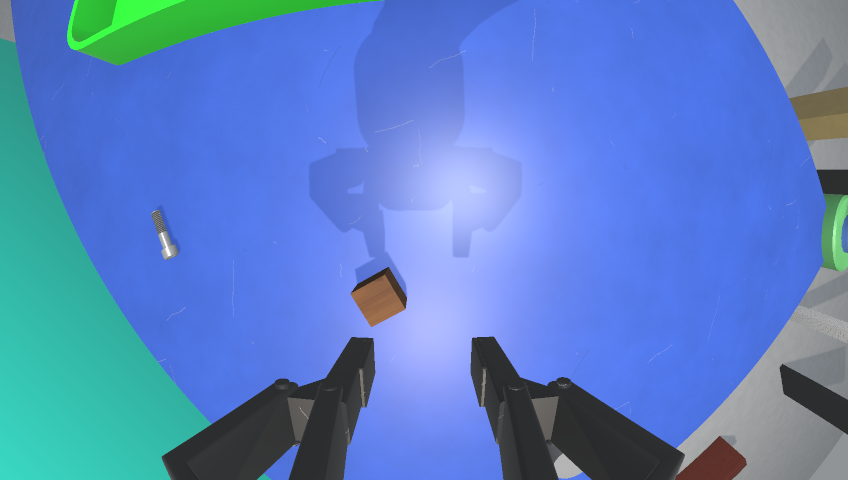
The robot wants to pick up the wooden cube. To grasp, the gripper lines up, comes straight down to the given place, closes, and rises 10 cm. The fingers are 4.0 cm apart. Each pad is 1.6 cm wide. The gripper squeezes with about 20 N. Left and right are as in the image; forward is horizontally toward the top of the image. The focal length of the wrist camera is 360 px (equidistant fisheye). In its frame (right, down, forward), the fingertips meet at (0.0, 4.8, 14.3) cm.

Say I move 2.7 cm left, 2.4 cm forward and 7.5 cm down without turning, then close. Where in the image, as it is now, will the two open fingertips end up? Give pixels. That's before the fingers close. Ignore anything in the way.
(345, 265) and (410, 265)

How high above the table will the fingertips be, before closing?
1.0 cm

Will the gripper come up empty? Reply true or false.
true

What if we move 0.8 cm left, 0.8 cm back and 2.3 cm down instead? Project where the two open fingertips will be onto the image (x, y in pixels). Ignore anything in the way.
(365, 350) and (448, 351)

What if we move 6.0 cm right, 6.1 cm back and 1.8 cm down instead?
(497, 440) and (566, 432)

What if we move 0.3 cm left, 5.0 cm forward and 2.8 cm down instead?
(373, 228) and (460, 227)

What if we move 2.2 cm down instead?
(380, 336) and (465, 336)
